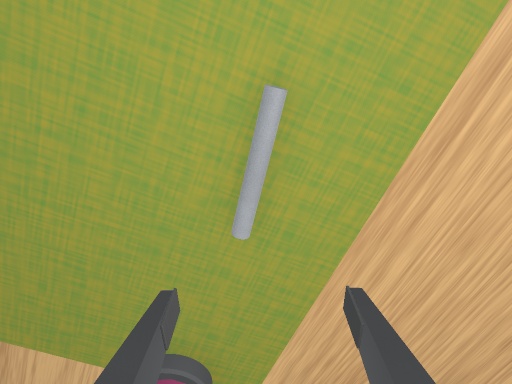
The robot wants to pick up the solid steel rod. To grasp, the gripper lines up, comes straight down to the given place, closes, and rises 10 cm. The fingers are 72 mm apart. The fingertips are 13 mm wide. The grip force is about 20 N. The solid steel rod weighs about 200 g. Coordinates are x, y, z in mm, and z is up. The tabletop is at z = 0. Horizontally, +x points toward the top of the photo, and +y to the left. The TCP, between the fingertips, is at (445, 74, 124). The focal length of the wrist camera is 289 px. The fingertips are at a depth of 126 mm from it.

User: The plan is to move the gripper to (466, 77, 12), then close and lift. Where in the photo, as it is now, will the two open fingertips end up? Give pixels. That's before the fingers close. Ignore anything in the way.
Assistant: (207, 168) and (302, 167)

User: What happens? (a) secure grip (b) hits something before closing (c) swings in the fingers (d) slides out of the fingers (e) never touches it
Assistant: d

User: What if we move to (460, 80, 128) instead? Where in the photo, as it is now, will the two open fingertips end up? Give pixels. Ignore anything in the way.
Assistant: (156, 277) and (335, 275)

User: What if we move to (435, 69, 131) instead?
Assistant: (189, 328) and (357, 326)

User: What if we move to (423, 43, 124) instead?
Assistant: (249, 335) and (404, 334)

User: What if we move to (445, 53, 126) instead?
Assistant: (227, 301) and (395, 299)
